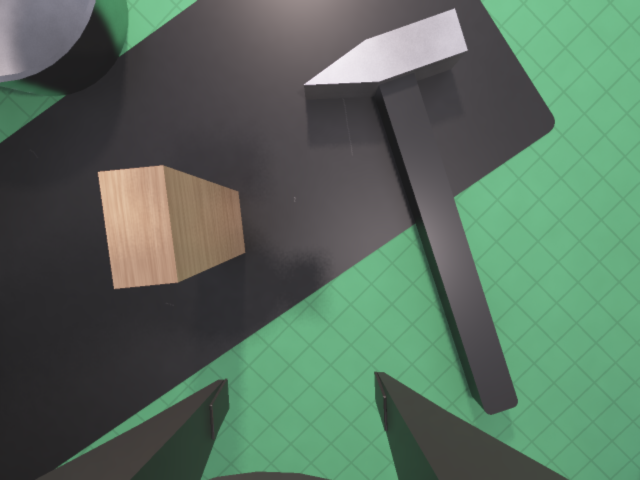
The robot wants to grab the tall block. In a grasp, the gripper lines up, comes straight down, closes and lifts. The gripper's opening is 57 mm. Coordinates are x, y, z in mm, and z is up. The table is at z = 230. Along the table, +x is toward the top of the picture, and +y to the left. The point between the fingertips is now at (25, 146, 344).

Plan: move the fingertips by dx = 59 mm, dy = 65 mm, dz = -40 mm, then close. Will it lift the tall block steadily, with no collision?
Yes.

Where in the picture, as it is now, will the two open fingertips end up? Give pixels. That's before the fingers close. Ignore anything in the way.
(117, 237) and (231, 231)

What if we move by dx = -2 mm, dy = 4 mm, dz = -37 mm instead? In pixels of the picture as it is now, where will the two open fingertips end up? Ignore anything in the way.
(240, 358) and (354, 353)

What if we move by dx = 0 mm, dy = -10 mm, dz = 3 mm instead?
(251, 396) and (401, 389)
